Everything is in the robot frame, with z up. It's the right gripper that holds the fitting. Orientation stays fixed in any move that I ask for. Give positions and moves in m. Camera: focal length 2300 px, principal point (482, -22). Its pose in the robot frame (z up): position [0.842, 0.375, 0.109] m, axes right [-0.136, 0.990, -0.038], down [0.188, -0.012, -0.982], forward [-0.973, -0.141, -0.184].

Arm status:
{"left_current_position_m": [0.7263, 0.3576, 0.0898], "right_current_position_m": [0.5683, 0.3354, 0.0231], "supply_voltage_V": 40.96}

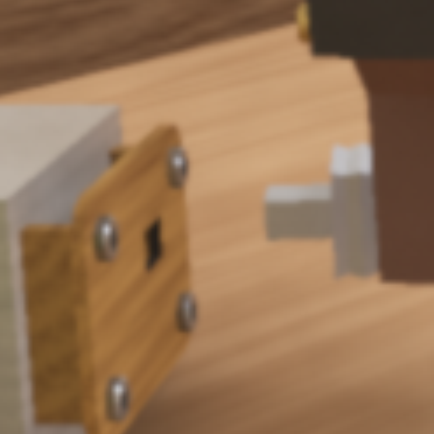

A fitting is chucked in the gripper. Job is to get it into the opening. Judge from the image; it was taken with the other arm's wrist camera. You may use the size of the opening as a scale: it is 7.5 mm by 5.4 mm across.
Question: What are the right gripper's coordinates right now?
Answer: [0.5683, 0.3354, 0.0231]
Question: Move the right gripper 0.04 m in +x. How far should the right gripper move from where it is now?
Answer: [0.0400, 0.0000, 0.0000]
